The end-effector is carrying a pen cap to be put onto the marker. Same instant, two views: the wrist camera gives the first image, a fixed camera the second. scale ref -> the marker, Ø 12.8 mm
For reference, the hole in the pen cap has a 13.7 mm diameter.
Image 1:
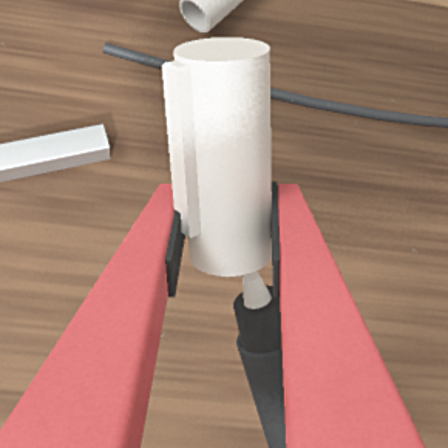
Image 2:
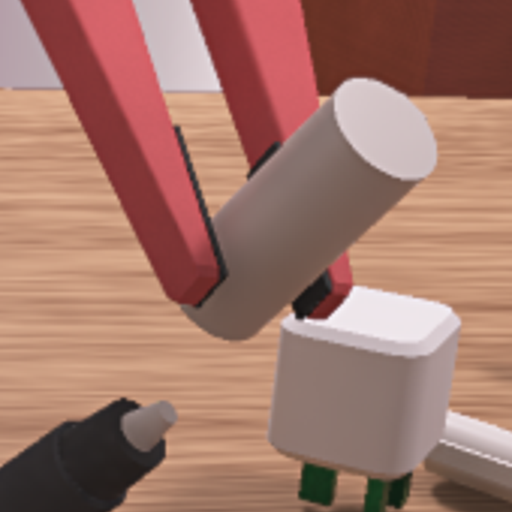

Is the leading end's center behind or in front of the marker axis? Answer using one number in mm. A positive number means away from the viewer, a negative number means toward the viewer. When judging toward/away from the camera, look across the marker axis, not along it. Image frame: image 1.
-12.2

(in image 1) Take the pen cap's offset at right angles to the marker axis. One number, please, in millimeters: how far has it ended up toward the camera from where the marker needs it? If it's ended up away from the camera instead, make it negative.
+12.2 mm
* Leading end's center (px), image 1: (230, 255)
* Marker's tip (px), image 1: (250, 276)
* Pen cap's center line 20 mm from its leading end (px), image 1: (226, 162)
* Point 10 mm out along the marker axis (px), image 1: (240, 238)
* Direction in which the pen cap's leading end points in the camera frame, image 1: [0.02, 0.89, 0.46]
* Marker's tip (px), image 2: (167, 411)
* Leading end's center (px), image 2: (216, 294)
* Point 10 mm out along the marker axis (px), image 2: (215, 378)
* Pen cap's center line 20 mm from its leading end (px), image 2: (294, 217)
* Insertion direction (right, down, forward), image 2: [-0.61, 0.51, 0.60]
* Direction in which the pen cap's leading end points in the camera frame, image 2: [-0.44, 0.54, 0.72]
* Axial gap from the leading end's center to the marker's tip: 13.6 mm
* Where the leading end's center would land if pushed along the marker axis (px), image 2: (152, 340)
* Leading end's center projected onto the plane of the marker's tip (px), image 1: (247, 309)

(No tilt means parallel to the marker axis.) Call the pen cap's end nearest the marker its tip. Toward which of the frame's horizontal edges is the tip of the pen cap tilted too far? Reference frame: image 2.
Toward the bottom edge
